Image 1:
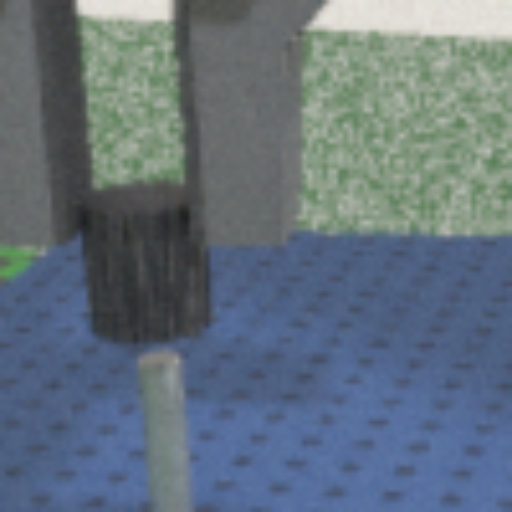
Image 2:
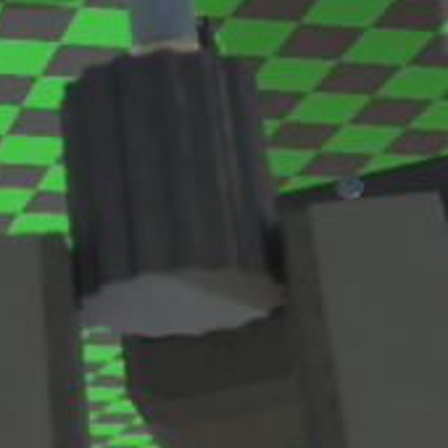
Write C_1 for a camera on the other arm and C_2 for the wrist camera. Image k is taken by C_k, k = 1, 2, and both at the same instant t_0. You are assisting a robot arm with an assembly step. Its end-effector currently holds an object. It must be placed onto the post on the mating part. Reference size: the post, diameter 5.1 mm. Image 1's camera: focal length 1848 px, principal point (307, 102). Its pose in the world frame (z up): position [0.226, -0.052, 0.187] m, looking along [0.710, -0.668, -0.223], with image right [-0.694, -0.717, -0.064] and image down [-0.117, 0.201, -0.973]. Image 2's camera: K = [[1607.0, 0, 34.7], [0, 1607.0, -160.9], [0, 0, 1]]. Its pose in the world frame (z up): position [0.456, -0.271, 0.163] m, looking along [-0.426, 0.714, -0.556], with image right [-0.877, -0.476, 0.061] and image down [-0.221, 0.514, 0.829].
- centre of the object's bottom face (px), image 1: (152, 324)
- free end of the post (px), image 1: (158, 358)
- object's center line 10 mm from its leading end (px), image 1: (145, 244)
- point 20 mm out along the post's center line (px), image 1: (144, 196)
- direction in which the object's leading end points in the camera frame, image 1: [0.06, 0.97, 0.22]
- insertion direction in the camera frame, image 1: [0.06, 0.97, 0.22]
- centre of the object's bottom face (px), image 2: (158, 92)
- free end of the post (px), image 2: (165, 54)
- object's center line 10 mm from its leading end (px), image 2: (172, 221)
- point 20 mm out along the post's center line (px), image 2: (196, 314)
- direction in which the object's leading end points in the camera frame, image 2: [-0.06, -0.83, 0.56]
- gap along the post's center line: 4 mm
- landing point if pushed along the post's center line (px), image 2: (153, 46)
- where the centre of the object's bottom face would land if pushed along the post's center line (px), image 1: (154, 353)

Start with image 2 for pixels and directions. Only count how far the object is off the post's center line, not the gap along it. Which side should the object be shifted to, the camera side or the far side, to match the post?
The far side, 1 mm.

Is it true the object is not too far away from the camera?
Yes

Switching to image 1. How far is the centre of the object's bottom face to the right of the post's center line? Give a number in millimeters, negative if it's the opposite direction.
0

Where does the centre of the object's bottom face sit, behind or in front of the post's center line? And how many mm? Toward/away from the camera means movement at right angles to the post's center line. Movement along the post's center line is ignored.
2 mm behind
